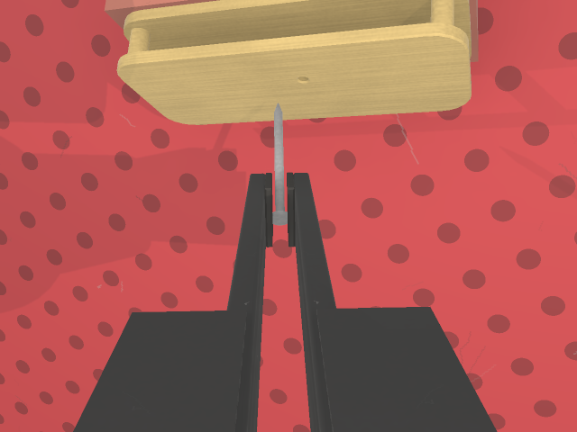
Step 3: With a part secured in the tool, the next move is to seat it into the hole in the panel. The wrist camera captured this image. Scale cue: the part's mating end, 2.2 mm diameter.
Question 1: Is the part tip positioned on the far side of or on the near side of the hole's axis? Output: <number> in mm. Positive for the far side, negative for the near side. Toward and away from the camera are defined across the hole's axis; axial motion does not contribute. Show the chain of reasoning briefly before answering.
Leading end at (278, 103), hole at (303, 80)
Gap along the axis ≈ 4.1 mm
Pushed straight in, it lands at (279, 88)
Its miss has a component of 10.8 px to the far side
Scale that way ≈ 1.81 px/mm
Offset = 10.8 / 1.81 = 6.0 mm
So: 6.0
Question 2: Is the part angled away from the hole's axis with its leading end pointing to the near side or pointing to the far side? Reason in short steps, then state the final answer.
If it were straight, the part would be seen about 65° from end-on
It's seen about 48° from end-on
Its tail end leans 65 - 48 = 17° to the near side, so its leading end points to the far side
So: far side
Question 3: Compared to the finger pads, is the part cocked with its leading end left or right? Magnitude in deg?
0°
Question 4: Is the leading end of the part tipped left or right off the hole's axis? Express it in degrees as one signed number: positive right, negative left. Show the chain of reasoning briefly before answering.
Leading end at (278, 103)
30 mm back along its center line: (279, 201)
If it were straight, that would be at (268, 216)
The difference has a component of 10.8 px right
At about 4.22 px/mm, that's 10.8 / 4.22 = 2.6 mm
Its tail end leans asin(2.6 / 30) = 5° that way, so its leading end points left
So: -5
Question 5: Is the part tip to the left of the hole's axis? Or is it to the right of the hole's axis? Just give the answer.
left
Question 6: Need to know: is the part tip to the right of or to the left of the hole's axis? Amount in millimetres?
left, 5.8 mm
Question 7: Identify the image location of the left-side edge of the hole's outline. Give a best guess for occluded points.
(297, 79)
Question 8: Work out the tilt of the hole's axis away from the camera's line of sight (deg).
63°
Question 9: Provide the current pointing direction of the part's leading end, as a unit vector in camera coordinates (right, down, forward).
[-0.02, -0.85, 0.53]
